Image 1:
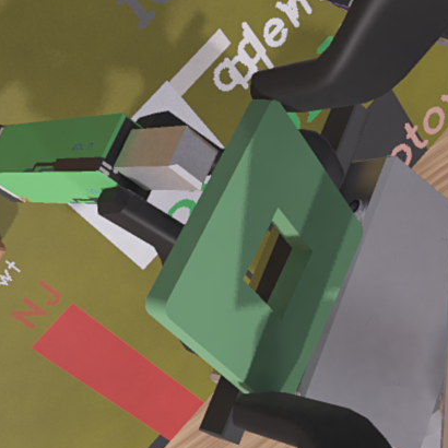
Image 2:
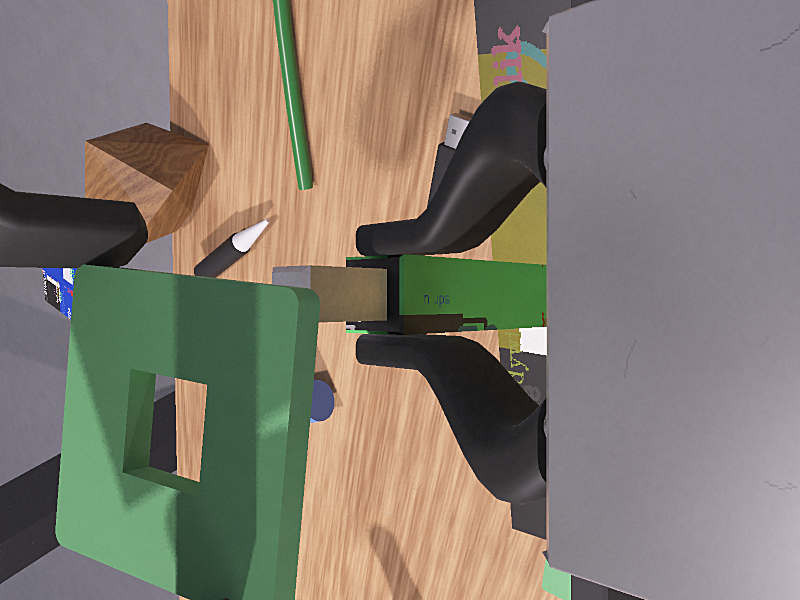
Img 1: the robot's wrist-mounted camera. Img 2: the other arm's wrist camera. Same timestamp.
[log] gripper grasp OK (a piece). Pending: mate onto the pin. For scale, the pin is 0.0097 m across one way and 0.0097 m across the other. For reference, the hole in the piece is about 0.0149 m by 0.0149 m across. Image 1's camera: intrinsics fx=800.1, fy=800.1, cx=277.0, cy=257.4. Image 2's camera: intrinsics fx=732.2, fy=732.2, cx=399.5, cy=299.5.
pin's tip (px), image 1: (197, 158)
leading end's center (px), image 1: (259, 261)
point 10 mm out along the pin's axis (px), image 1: (229, 157)
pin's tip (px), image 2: (286, 294)
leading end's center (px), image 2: (188, 425)
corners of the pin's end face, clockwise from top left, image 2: (272, 272), (301, 271), (301, 316), (272, 315)
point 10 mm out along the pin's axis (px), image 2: (239, 293)
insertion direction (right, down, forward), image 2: [0.64, 0.00, 0.76]
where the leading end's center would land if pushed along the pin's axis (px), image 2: (310, 407)
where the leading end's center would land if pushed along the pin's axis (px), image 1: (180, 253)
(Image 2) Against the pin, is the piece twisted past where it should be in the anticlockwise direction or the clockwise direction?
clockwise
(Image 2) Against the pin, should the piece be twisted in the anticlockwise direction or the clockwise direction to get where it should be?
anticlockwise
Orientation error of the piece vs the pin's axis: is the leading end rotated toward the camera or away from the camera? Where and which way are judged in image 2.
away
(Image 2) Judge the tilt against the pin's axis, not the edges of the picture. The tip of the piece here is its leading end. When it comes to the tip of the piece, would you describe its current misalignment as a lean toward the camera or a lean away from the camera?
Away
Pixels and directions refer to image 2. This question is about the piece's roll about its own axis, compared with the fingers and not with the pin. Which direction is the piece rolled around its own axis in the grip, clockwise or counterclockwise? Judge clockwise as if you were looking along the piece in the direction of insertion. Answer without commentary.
clockwise
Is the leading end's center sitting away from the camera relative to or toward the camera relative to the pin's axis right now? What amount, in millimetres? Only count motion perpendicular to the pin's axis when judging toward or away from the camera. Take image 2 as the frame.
toward, 4 mm
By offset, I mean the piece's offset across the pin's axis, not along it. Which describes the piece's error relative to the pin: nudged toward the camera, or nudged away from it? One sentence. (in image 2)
It's nudged toward the camera.
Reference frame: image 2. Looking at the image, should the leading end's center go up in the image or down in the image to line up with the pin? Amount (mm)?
up, 19 mm
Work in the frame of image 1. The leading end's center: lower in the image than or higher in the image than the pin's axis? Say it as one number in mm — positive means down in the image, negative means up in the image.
20
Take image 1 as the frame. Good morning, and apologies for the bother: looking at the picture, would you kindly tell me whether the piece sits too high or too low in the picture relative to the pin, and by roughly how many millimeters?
Too low, by 20 mm
